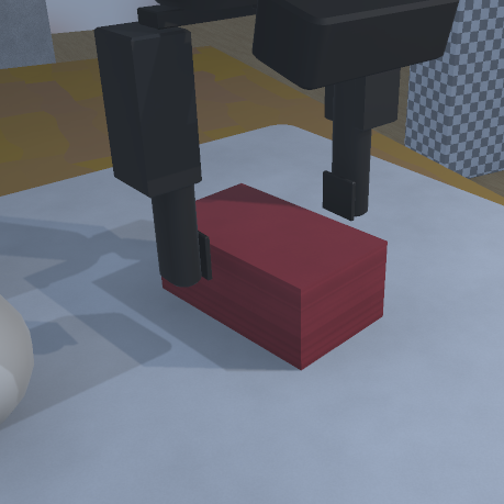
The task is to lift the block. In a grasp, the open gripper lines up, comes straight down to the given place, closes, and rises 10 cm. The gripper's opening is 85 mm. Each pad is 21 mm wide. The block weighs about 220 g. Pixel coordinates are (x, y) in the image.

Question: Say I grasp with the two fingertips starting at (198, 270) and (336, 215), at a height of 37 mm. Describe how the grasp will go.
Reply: It's held firmly, and lifts cleanly.
